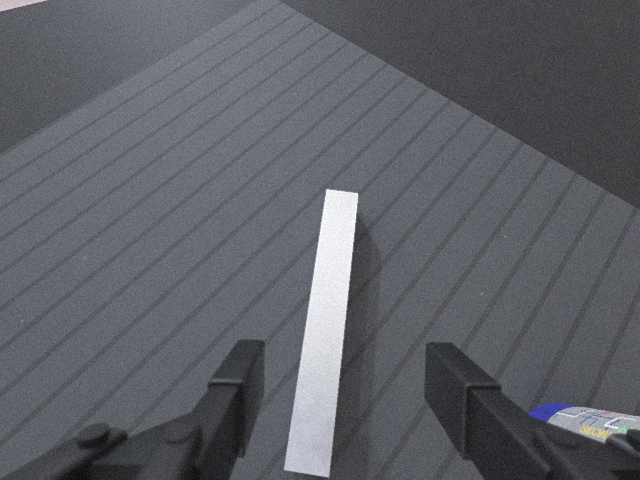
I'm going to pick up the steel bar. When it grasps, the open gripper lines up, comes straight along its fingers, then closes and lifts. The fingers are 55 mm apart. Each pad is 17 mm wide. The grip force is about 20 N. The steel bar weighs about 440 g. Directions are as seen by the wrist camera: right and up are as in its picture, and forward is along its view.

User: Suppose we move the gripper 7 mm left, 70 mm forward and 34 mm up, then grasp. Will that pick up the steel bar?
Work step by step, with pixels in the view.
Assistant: Open fingertips: (275, 257) and (370, 258)
Their height above the table: 16 mm
Way in: clear.
The fingers overlap it by 8 mm from their tips.
Width at the pads: 20 mm
Once gripped, the pads press on it head-on.
Weight: about 440 g
Center of mass: (327, 310)
The pads can hold that.
Answer: Yes.
